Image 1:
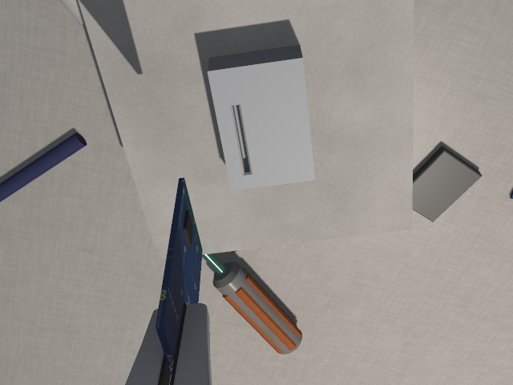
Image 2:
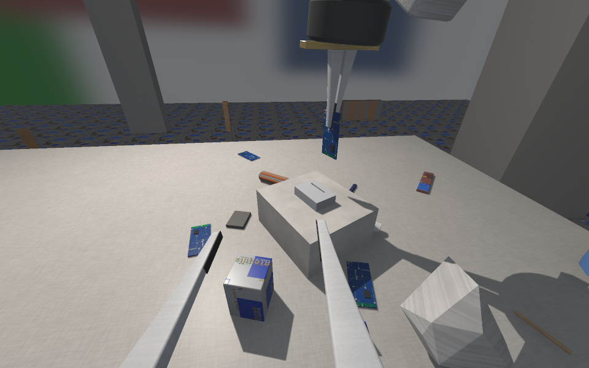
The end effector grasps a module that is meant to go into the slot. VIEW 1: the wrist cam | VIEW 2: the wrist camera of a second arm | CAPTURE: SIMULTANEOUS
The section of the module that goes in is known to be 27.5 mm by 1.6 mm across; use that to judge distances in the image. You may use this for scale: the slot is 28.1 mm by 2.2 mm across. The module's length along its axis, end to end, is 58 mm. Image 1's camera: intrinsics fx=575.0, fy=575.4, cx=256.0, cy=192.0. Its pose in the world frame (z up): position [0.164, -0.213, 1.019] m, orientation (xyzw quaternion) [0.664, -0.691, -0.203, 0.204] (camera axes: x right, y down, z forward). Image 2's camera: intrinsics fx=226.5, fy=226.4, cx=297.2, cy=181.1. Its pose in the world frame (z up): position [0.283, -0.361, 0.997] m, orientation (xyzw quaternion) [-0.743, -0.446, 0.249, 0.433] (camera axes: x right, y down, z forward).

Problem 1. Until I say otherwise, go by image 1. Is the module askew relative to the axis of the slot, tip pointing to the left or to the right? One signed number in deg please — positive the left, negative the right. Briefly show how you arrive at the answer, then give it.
Tip at [191, 215]
30 mm back along its center line: [183, 282]
If it were straight, that would be at [181, 282]
The difference has a component of 1.7 px to the right
At about 3.86 px/mm, that's 1.7 / 3.86 = 0.4 mm
Its tail end leans asin(0.4 / 30) = 1° that way, so its tip points to the left
Answer: 1
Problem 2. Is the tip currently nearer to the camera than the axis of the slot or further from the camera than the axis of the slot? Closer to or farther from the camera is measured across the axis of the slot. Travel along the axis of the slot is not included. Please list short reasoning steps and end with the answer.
Image 1: tip at [191, 215], slot at [241, 140]
Image 2: tip at [328, 156], slot at [318, 187]
Let g be the gap along the axis, d the offset away from image 1's camera, and s the offset to the right in image 1
s ≈ -14.7 mm
In image 1 it looks 22.8 mm out along the axis: 0.47 g + 0.88 d + 0.06 s = 22.8
In image 2 it looks 42.3 mm out along the axis: 0.85 g + 0.46 d - 0.24 s = 42.3
Solving: g = 43.7 mm, d = 3.6 mm
Answer: further
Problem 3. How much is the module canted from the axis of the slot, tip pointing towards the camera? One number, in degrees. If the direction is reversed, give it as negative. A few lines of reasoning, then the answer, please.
If it were straight, the module would be seen about 36° from end-on
It's seen about 36° from end-on
Its tail end leans 36 - 36 = 0°
Answer: 0
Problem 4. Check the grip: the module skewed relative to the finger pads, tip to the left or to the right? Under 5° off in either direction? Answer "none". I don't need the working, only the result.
none
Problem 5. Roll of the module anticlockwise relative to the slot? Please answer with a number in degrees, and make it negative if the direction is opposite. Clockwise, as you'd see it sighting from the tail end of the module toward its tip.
0
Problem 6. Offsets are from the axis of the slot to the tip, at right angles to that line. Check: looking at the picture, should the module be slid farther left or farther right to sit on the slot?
Farther right
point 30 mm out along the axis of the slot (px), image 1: [240, 185]
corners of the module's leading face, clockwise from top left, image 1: [178, 177], [184, 177], [202, 249], [197, 250]
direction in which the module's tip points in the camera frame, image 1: [-0.03, -0.55, 0.83]
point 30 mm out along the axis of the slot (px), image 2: [319, 168]
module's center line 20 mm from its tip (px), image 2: [330, 141]
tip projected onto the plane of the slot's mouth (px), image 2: [326, 184]
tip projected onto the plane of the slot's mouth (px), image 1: [200, 146]
